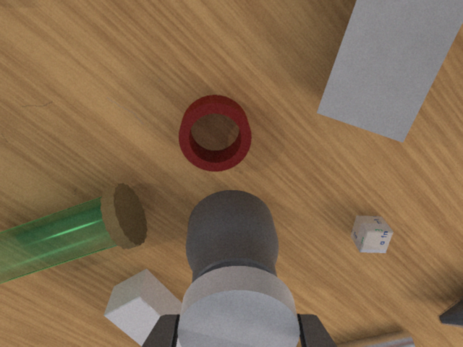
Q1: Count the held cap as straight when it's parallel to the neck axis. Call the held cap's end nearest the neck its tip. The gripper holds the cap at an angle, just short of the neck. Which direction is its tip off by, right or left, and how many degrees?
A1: Right, 3 degrees
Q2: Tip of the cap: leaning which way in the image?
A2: Right
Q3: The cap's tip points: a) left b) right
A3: b
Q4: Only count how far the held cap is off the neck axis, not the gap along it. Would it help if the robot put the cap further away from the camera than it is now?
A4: Yes
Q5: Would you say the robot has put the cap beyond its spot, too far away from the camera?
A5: No
